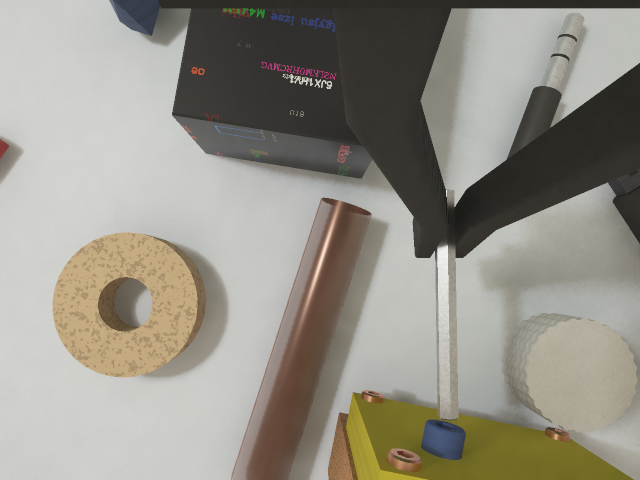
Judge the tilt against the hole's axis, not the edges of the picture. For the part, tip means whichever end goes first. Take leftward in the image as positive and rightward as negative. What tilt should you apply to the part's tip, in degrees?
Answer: 11°
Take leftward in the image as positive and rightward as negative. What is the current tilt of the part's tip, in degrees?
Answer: -11°
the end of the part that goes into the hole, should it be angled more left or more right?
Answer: left
